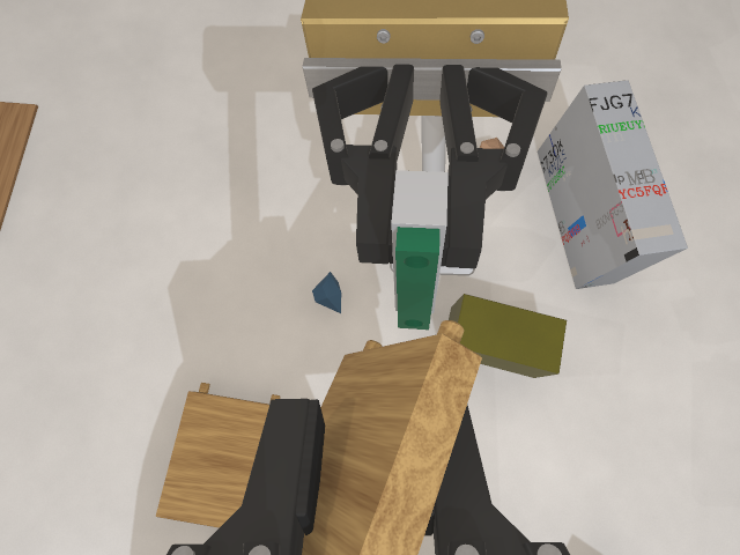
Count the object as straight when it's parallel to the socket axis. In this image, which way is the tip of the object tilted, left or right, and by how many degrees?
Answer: Right, 17.5 degrees
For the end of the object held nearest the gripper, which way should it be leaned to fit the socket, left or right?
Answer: right
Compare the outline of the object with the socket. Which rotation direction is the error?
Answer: Clockwise
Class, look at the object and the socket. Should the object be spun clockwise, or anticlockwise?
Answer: anticlockwise
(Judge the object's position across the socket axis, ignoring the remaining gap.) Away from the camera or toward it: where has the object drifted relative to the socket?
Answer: Toward it
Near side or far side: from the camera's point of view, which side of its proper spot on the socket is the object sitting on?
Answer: Near side
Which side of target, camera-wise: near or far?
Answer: Near.
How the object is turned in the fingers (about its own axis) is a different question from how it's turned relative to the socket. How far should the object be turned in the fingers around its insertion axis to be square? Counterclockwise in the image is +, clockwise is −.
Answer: 30.6°
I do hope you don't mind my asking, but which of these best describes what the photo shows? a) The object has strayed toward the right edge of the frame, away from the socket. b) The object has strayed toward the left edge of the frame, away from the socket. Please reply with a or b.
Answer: b
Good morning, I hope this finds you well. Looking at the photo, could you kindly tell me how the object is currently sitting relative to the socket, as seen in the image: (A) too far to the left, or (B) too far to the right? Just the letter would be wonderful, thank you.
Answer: A
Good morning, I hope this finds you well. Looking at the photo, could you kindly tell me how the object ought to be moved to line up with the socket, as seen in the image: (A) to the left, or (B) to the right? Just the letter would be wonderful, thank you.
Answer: B
